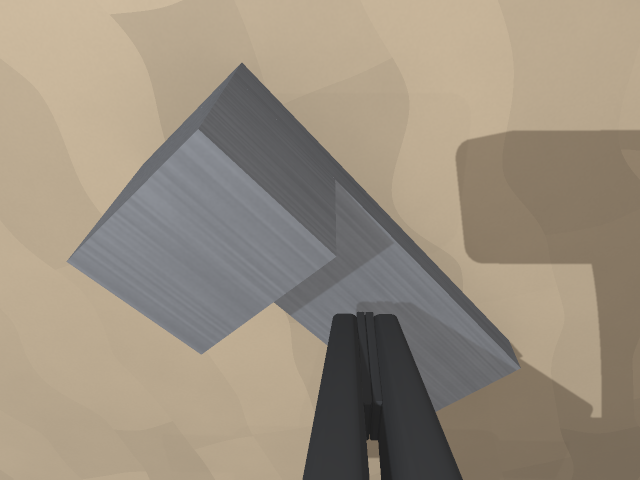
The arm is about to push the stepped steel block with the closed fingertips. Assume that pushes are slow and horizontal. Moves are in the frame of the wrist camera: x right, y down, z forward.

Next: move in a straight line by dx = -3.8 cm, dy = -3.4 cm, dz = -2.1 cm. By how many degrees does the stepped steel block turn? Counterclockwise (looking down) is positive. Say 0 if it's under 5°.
0

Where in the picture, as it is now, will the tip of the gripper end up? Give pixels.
[200, 195]

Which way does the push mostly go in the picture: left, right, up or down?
left

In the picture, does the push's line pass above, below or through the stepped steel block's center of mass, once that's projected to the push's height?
Through it

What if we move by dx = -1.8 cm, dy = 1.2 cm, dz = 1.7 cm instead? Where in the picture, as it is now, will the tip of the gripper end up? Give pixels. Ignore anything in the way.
[298, 359]

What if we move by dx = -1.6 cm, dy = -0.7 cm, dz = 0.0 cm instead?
[304, 302]

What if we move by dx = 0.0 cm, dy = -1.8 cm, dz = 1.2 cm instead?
[360, 260]

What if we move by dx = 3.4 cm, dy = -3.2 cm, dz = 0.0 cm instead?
[491, 208]

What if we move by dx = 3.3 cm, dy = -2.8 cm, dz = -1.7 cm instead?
[512, 223]

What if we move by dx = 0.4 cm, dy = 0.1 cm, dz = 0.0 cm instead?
[377, 335]
